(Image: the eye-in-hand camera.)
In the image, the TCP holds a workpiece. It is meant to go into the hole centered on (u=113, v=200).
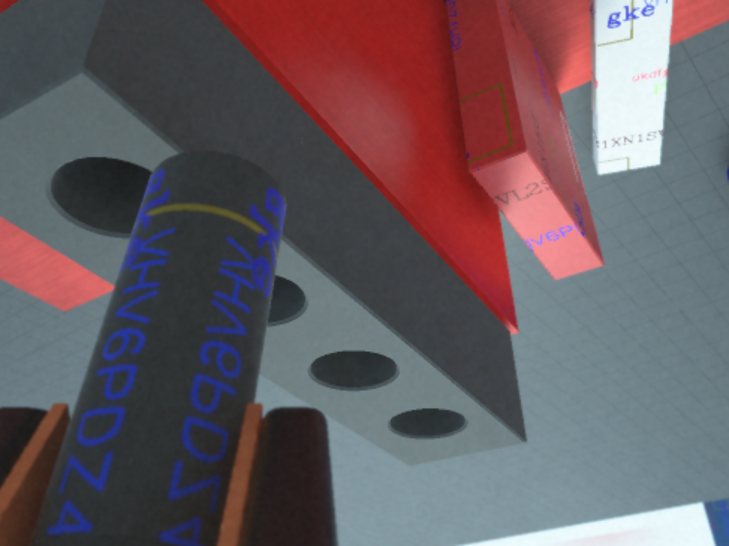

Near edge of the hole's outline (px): (118, 162)
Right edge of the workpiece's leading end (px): (284, 212)
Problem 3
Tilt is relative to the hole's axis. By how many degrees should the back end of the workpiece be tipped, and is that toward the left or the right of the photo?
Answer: 4°, toward the right.
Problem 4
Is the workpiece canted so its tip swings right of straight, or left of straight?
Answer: Right
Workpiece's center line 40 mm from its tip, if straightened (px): (172, 510)
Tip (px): (218, 195)
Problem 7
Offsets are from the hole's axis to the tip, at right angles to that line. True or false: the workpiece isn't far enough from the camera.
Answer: True
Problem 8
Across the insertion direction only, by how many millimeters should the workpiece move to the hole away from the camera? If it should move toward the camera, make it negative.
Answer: +17 mm
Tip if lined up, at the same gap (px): (102, 244)
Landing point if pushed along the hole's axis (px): (225, 150)
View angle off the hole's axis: 54°
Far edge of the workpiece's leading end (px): (207, 233)
